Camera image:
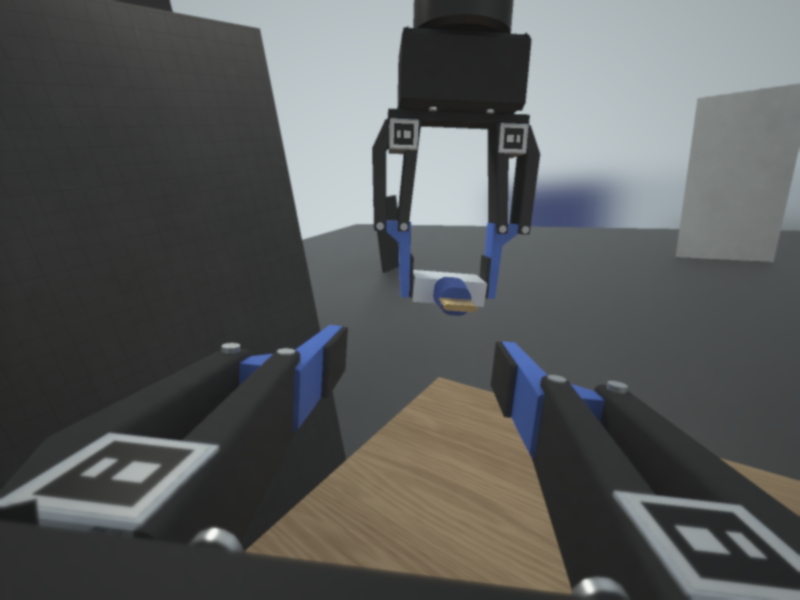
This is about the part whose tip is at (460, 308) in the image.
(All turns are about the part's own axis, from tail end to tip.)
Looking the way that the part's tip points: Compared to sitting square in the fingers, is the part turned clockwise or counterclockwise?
Counterclockwise

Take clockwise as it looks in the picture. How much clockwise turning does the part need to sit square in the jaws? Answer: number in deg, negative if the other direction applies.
-3
